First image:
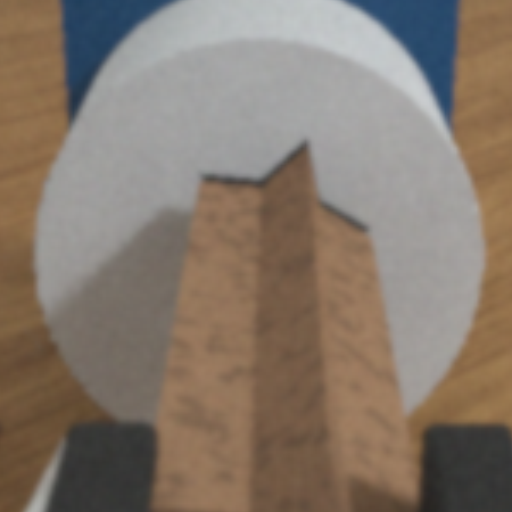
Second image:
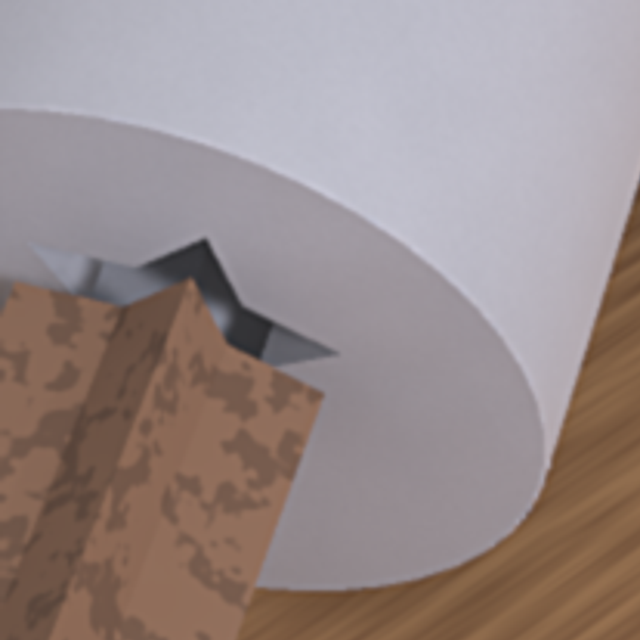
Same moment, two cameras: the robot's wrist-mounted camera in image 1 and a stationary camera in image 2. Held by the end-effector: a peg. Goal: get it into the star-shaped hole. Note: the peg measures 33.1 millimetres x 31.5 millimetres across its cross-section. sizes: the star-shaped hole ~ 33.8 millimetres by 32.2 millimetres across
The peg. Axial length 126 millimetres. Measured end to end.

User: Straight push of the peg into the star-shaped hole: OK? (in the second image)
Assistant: Yes. It's lined up and straight, so guide it straight in.
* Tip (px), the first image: x=277, y=236
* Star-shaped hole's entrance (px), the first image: x=276, y=228
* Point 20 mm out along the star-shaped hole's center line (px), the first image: x=277, y=263
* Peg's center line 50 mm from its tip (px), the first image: x=276, y=335
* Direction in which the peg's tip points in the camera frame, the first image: [0.01, -0.48, 0.88]
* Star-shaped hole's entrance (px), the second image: x=176, y=325
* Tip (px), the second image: x=162, y=363
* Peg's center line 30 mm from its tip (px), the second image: x=65, y=610
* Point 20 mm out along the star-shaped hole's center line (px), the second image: x=114, y=486
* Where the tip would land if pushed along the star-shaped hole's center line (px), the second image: x=176, y=325
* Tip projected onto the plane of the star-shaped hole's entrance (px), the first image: x=277, y=229
